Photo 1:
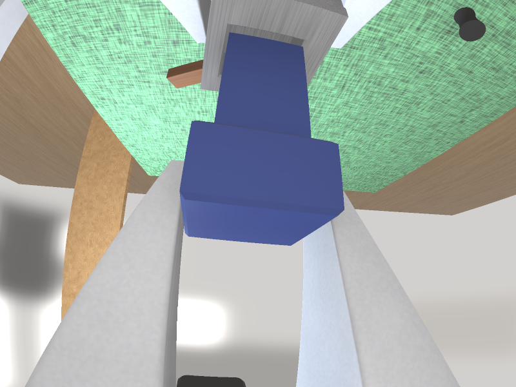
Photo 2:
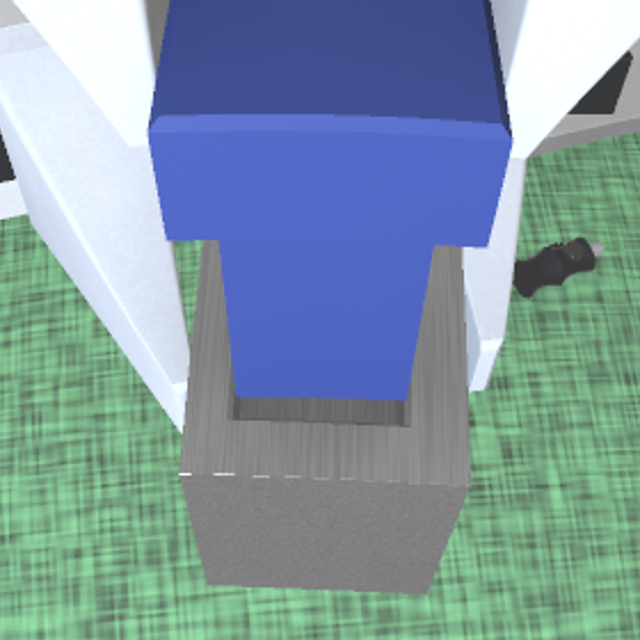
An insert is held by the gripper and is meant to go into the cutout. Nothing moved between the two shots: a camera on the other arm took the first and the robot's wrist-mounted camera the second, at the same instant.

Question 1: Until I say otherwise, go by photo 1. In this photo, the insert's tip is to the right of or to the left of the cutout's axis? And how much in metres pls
Right, 0.0001 m
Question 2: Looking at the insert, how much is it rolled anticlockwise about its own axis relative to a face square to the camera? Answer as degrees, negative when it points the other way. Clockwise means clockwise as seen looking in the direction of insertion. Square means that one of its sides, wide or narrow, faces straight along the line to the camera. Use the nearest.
-10.0
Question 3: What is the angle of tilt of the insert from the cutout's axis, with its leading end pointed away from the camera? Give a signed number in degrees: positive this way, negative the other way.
2.3
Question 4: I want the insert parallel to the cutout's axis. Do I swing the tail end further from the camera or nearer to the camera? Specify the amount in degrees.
Further, 2.3°
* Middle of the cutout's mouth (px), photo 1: [258, 58]
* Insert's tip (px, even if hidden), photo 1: [259, 62]
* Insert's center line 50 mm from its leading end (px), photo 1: [251, 219]
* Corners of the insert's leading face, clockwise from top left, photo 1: [233, 33], [297, 46], [280, 87], [225, 78]
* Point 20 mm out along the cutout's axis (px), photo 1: [256, 107]
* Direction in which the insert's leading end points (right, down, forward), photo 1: [0.04, -0.93, 0.37]
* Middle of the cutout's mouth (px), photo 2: [321, 345]
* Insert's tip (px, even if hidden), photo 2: [322, 334]
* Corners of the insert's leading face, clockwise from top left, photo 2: [253, 278], [392, 281], [395, 397], [246, 394]
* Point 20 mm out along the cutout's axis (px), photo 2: [325, 255]
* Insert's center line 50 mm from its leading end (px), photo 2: [330, 33]
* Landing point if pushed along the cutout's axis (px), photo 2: [321, 343]
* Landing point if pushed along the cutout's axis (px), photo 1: [259, 58]
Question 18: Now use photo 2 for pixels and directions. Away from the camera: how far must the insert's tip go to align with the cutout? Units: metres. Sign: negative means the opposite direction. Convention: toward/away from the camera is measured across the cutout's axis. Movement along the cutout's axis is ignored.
-0.0004
